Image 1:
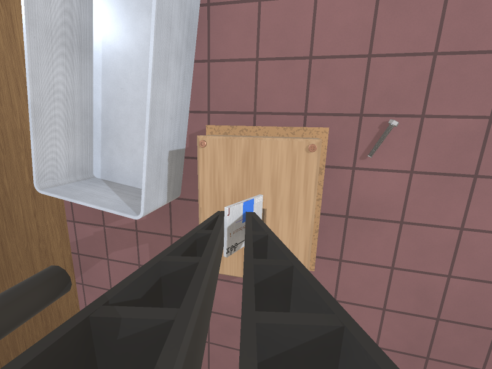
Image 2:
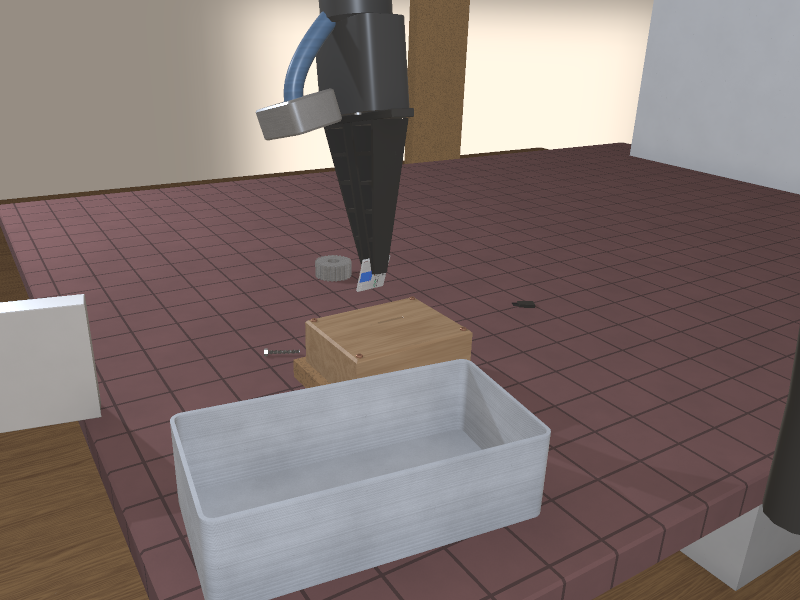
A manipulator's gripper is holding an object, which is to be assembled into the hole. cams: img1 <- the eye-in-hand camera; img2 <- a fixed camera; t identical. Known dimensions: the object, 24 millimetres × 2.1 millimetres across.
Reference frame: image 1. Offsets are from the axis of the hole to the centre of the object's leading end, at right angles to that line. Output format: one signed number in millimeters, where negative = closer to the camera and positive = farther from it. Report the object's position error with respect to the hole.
-19

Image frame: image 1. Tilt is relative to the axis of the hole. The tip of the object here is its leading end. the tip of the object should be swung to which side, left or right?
left

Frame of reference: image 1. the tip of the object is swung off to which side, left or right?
right

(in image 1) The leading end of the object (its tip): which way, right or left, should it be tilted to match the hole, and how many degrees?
Left, 21°
